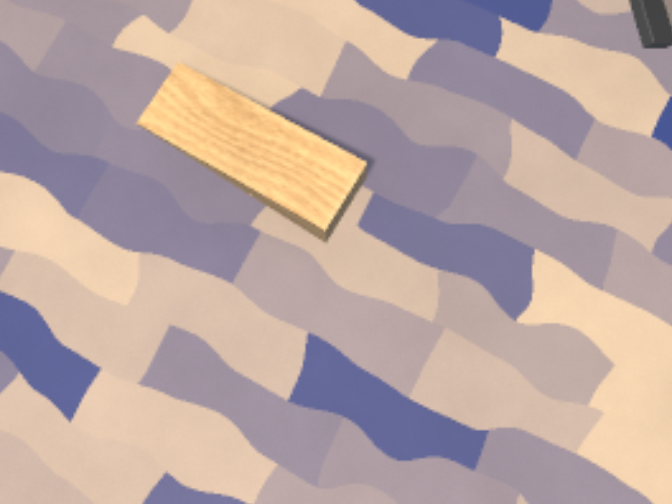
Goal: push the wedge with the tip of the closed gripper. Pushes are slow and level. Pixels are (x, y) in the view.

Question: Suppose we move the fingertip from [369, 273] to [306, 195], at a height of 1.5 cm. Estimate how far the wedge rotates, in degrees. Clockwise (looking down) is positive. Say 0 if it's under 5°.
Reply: 0
